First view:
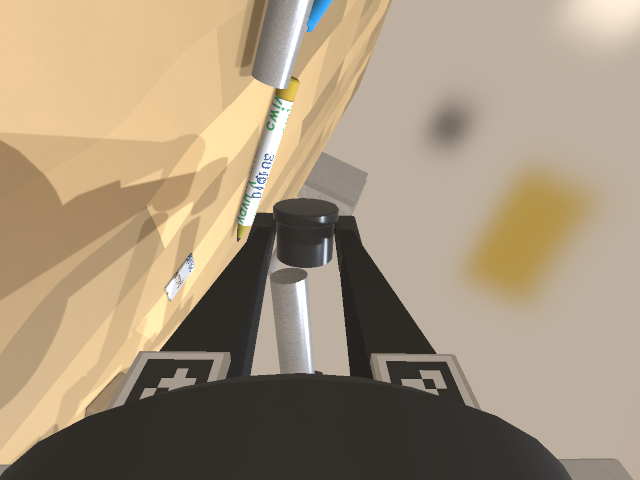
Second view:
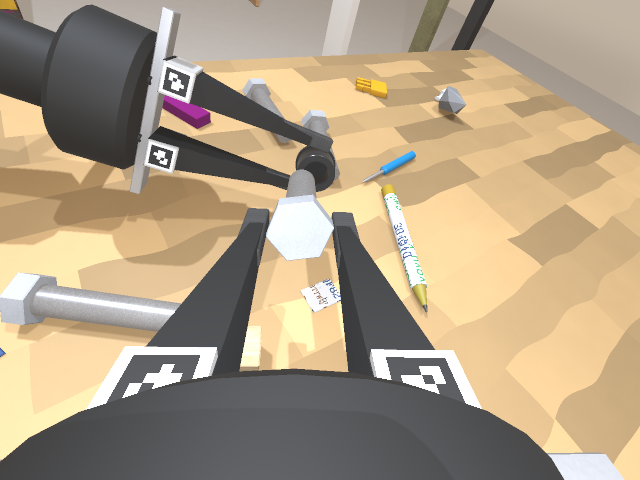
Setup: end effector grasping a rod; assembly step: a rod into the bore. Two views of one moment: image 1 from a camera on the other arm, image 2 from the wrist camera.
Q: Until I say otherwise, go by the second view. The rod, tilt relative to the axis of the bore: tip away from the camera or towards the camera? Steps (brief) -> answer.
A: If it were straight, the rod would be seen about 20° from end-on
It's seen about 14° from end-on
Its back end leans 20 - 14 = 6° towards the camera, so its tip points away from the camera
So: away
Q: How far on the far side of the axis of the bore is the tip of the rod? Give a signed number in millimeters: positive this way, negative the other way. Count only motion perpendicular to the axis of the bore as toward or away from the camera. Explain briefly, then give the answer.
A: The second view: tip at [301, 182], bore at [316, 174]
The first view: tip at [288, 275], bore at [304, 256]
Let g be the gap along the axis, d the offset away from the second view's camera, and s the offset to the right in the second view
s ≈ -9.4 mm
In the second view it looks 4.7 mm out along the axis: 0.32 g + 0.95 d + 0.06 s = 4.7
In the first view it looks 8.8 mm out along the axis: 0.91 g - 0.16 d - 0.38 s = 8.8
Solving: g = 6.3 mm, d = 3.4 mm
So: 3.4
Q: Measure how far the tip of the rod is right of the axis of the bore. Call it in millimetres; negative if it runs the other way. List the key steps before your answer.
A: Tip at [301, 182], bore at [316, 174]
Gap along the axis ≈ 6.4 mm
Pushed straight in, it lands at [302, 179]
Its miss has a component of 14.1 px left
Scale that way ≈ 1.5 px/mm
Offset = 14.1 / 1.5 = 9.4 mm
So: -9.4
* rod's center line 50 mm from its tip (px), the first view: [297, 367]
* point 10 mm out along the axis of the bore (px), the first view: [304, 275]
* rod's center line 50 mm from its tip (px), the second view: [300, 205]
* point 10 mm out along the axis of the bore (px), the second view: [316, 179]
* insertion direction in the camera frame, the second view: [-0.05, -0.47, 0.88]
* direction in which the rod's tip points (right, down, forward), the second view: [-0.06, -0.38, 0.92]
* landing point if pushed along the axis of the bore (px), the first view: [288, 262]
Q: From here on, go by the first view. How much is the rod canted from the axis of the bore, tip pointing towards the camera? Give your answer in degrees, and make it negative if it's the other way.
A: -2
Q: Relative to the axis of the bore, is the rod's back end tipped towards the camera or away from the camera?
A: towards
